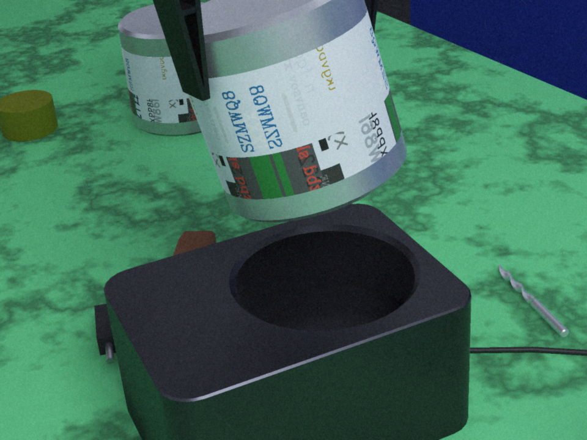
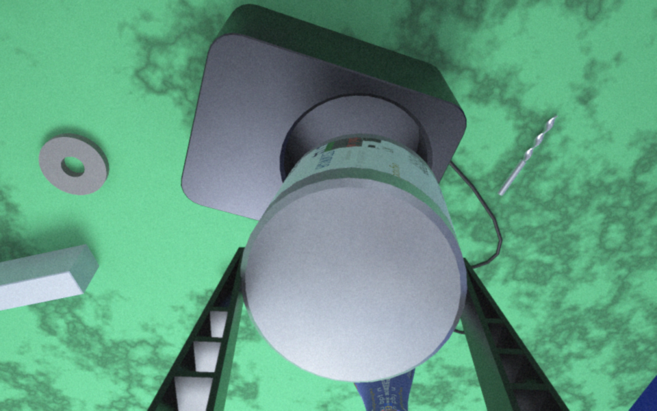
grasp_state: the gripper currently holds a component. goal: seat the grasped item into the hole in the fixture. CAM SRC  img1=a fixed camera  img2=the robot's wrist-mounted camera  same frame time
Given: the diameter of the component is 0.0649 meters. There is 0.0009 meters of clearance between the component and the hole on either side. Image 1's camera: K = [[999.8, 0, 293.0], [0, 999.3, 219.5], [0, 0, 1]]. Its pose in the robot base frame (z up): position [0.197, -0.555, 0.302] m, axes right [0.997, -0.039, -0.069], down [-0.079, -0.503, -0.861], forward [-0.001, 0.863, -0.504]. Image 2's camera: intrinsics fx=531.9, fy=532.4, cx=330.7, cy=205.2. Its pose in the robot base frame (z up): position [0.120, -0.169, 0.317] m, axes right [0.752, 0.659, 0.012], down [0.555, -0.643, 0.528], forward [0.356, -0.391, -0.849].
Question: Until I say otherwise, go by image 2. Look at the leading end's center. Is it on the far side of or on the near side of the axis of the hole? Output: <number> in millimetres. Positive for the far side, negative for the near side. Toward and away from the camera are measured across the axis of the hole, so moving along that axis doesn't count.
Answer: 0.0
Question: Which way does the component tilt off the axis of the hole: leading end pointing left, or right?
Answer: Right
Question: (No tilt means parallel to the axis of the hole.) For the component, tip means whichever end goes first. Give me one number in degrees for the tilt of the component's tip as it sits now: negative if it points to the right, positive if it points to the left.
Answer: -5°
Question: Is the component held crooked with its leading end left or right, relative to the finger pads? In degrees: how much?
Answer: 7° right
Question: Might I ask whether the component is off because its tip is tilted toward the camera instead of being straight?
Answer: No
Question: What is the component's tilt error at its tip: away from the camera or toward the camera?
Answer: The tip is off by 14° away from the camera.
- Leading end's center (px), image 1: [318, 178]
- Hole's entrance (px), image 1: [324, 273]
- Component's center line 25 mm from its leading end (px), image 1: [296, 113]
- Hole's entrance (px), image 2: [355, 166]
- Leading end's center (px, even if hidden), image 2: [361, 212]
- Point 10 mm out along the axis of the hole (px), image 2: [357, 176]
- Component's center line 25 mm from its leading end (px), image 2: [358, 236]
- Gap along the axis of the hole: 39.7 mm
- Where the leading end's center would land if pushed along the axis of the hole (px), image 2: [356, 166]
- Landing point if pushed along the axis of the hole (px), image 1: [324, 273]
